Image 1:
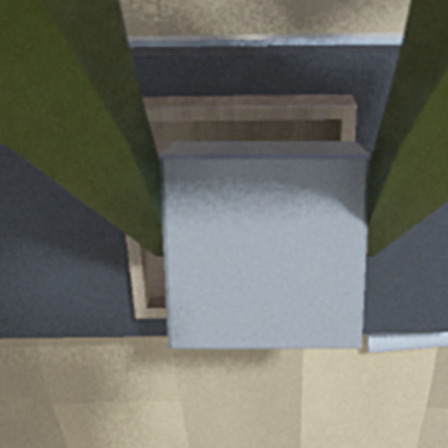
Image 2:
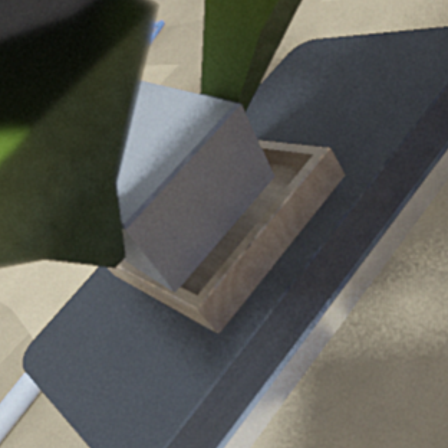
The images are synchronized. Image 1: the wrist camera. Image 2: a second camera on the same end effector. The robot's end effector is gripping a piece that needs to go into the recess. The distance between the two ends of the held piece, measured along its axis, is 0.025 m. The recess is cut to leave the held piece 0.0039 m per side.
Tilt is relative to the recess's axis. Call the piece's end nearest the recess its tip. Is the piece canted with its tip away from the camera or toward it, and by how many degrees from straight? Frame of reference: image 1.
Tip away from the camera, 11°

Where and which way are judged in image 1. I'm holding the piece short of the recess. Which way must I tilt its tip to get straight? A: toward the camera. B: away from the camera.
A

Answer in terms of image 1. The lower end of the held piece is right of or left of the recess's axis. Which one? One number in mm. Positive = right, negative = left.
6.1

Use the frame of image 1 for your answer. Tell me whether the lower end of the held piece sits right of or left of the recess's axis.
Right

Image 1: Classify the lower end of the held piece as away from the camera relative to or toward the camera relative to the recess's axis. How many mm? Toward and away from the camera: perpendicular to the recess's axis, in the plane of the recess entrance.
Toward, 0.5 mm

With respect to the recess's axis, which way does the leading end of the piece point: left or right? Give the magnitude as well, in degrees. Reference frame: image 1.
Right, 1 degree
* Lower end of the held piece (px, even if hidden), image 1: x=264, y=227
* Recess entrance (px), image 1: x=237, y=220
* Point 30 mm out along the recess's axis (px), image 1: x=233, y=282
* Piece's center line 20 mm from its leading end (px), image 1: x=264, y=250
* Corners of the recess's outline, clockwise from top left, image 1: x=126, y=121, x=342, y=119, x=334, y=306, x=146, y=308
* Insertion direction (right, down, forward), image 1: [-0.01, -0.48, 0.88]
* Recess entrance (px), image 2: x=201, y=206
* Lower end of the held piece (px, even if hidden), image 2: x=177, y=210
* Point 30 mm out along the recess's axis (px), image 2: x=135, y=121
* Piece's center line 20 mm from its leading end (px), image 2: x=141, y=157
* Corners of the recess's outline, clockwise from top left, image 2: x=203, y=140, x=313, y=154, x=197, y=295, x=106, y=250
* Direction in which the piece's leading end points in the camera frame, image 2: [0.44, 0.60, 0.66]
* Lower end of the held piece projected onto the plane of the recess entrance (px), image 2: x=187, y=223
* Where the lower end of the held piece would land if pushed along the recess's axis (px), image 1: x=264, y=219

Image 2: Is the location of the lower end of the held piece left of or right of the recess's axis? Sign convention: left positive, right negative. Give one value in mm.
5.7

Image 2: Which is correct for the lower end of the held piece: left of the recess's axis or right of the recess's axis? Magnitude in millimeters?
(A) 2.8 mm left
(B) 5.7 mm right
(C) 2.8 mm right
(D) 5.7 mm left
D

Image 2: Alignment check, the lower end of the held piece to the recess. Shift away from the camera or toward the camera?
Away

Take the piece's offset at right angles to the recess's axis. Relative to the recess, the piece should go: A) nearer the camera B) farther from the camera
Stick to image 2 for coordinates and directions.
B
